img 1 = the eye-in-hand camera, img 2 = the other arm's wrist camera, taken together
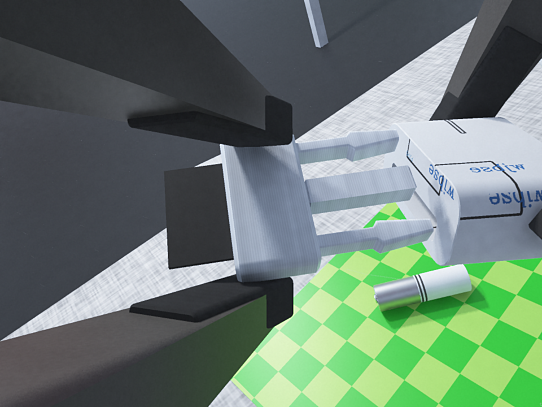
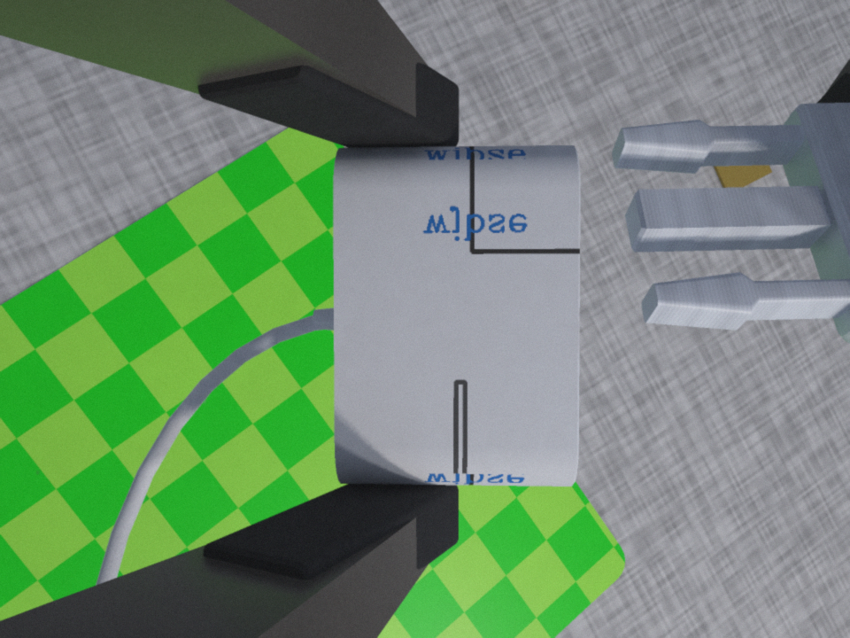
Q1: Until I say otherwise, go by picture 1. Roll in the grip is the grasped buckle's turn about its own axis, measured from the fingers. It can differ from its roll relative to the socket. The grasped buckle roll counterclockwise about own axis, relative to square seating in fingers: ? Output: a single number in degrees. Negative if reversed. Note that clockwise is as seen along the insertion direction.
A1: 31
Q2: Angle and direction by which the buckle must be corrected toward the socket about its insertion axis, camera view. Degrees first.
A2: 28° counterclockwise
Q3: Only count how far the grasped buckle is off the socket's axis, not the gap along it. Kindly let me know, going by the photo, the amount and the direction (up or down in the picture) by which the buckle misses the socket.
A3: Up, 4.2 mm
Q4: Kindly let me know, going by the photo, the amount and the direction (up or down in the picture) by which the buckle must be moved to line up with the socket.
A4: Down, 4.2 mm
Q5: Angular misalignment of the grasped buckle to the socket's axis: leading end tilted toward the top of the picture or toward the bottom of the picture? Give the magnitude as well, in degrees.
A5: 4 degrees up
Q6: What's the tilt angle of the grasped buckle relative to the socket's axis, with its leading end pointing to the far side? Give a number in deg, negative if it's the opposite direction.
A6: -1
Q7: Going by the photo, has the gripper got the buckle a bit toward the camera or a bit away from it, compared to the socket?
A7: A bit toward the camera, 19.5 mm.
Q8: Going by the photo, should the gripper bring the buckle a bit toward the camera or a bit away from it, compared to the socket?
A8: A bit away from the camera, 19.5 mm.
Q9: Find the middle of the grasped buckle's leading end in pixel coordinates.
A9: (410, 182)
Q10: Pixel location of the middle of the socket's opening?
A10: (410, 198)
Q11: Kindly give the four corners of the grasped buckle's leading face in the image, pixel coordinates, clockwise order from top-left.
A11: (395, 128), (434, 230), (426, 241), (390, 142)
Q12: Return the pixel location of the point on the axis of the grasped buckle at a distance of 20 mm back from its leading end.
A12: (331, 193)
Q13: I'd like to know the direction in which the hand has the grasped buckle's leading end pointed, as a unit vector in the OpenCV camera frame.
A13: [0.99, -0.14, 0.06]
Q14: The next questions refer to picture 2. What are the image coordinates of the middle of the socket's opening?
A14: (562, 319)
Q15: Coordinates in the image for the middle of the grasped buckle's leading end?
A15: (632, 221)
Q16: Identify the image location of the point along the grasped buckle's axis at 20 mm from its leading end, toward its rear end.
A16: (771, 218)
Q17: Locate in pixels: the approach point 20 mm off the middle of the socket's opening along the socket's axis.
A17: (687, 319)
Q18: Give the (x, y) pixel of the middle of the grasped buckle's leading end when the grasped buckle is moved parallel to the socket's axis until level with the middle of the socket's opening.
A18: (577, 221)
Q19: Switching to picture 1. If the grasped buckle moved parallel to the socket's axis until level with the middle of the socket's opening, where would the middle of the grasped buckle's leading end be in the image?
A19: (440, 180)
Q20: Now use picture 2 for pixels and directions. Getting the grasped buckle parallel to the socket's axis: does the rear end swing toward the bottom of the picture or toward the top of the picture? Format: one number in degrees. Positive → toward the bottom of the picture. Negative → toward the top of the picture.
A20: 1
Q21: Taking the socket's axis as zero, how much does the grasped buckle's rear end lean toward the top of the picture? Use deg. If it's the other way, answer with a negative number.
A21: 1
